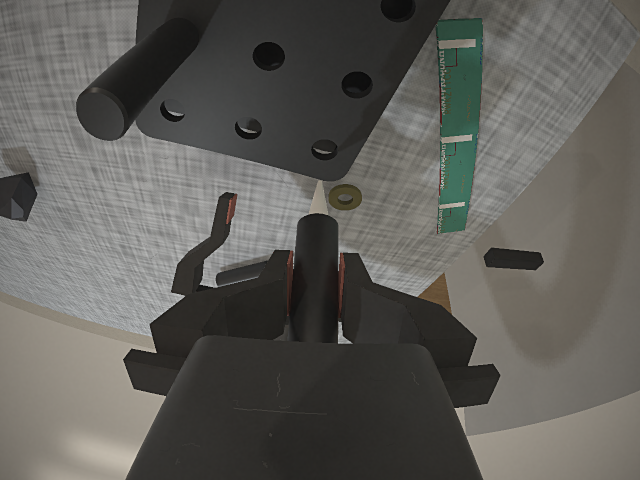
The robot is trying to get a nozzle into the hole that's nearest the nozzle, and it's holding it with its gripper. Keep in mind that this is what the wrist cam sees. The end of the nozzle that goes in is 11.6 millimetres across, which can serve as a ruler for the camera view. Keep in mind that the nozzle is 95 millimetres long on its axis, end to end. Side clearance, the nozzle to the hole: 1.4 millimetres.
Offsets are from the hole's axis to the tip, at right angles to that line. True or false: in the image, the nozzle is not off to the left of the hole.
False
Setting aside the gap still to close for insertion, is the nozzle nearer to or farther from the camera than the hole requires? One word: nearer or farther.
farther
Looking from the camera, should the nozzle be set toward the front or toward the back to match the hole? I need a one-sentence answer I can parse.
It should be set toward the front.
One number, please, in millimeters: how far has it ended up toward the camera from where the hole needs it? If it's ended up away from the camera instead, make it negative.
-10.3 mm
